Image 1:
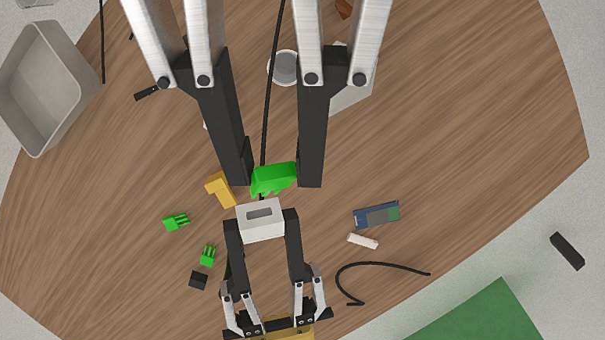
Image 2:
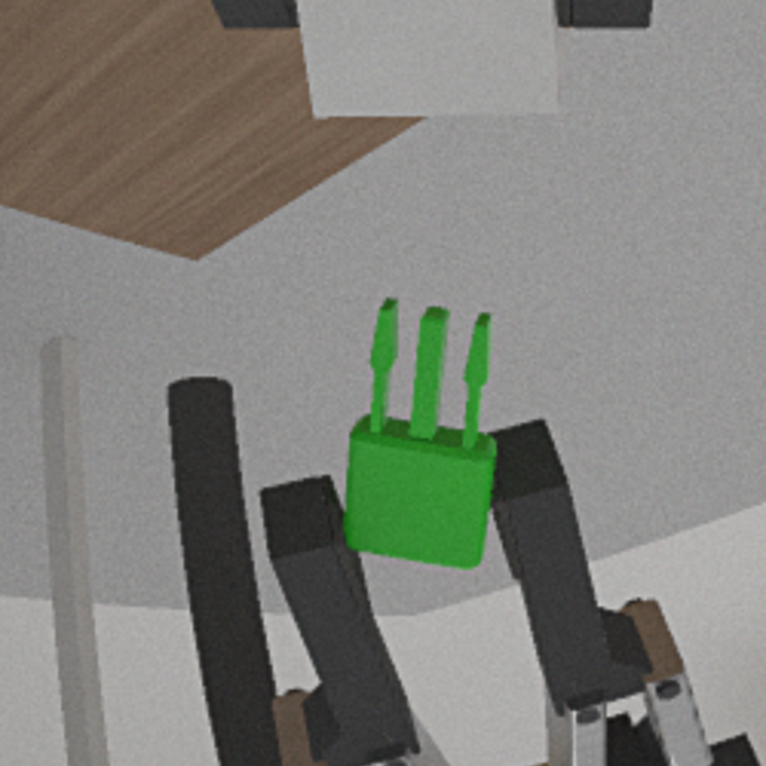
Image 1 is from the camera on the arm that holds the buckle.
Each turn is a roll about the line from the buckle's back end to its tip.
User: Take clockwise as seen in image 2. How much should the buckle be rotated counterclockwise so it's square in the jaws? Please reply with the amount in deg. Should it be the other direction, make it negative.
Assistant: 17.4

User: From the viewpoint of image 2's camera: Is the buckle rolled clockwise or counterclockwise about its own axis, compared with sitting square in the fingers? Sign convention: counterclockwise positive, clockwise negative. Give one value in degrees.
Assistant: -17.4

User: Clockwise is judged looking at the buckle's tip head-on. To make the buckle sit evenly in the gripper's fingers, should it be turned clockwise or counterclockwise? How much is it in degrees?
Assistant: 17.4° counterclockwise

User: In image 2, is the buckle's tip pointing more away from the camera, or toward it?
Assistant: toward
